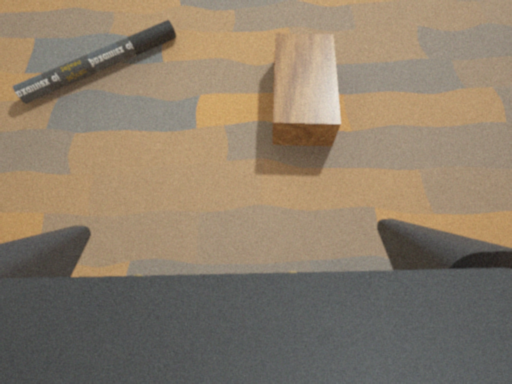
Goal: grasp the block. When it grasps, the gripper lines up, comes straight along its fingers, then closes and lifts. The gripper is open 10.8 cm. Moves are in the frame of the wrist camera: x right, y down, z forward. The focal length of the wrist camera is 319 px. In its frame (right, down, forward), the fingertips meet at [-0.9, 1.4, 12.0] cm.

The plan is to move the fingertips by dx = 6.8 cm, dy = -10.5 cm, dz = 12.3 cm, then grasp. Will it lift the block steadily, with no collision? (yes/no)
yes

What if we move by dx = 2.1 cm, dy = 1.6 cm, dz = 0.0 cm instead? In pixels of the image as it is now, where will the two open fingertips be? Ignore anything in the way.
[146, 273] and [434, 267]

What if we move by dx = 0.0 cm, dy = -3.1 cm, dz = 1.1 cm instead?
[104, 152] and [366, 145]
